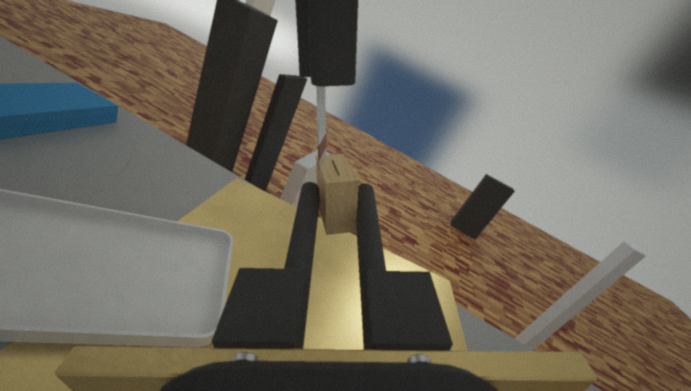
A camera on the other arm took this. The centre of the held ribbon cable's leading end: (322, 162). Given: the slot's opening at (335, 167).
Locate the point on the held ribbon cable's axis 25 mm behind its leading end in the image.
(321, 99)
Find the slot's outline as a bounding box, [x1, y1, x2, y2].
[331, 159, 340, 175]
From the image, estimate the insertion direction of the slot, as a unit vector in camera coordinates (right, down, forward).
[-0.02, 0.87, 0.50]
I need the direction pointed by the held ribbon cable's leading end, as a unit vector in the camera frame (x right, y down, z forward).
[-0.02, 0.87, 0.50]
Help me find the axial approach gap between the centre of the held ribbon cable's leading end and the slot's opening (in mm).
2.2 mm
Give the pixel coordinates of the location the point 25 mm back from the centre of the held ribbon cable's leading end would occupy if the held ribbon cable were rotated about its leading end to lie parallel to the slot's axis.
(321, 99)
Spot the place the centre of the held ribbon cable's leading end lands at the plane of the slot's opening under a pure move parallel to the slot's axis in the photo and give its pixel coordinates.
(322, 167)
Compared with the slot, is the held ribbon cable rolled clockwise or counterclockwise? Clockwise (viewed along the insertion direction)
Clockwise
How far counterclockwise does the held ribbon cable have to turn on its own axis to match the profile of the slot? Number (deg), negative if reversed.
19.8
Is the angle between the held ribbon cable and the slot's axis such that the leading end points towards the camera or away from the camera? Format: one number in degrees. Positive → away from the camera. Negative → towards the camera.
0.0
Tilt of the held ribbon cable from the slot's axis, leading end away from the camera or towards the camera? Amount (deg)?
0.0°
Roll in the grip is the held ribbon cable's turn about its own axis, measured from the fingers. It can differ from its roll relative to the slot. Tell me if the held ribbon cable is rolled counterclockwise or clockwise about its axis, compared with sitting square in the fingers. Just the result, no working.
Clockwise
